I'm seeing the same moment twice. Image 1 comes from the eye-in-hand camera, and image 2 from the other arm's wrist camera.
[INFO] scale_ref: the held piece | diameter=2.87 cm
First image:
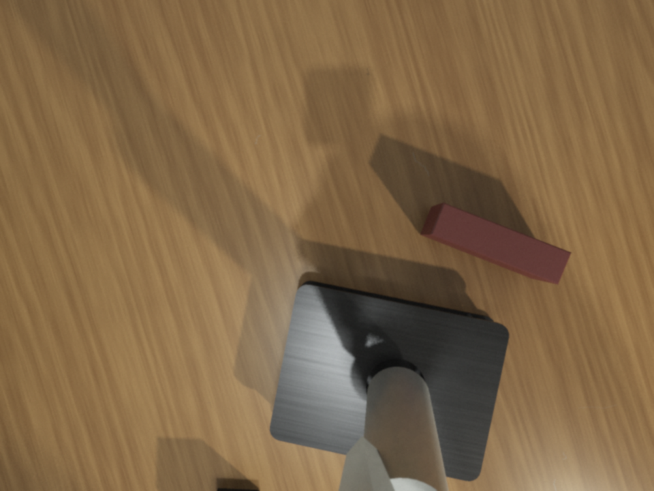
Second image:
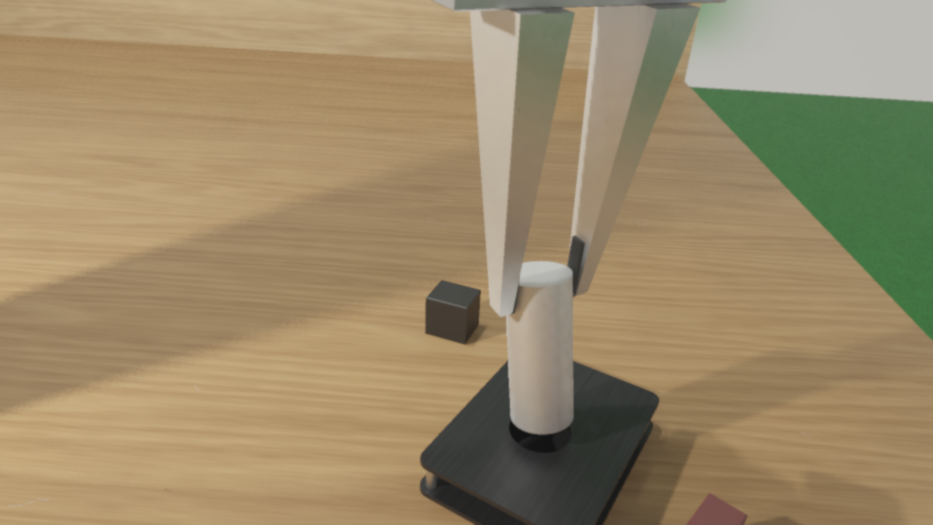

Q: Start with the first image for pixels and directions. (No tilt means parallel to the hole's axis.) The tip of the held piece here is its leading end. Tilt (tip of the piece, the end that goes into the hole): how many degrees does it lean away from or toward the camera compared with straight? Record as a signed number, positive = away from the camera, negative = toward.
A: -7°
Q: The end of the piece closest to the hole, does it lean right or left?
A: It leans right.
